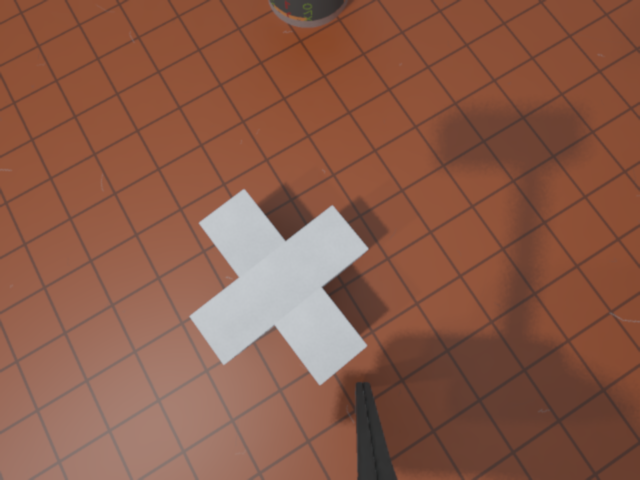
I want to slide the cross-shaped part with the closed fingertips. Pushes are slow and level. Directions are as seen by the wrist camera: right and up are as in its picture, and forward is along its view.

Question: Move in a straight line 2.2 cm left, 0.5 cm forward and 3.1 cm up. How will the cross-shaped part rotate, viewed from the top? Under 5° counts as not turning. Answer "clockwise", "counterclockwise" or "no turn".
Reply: no turn

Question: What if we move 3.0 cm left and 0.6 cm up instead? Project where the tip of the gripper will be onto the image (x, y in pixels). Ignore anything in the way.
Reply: (303, 374)
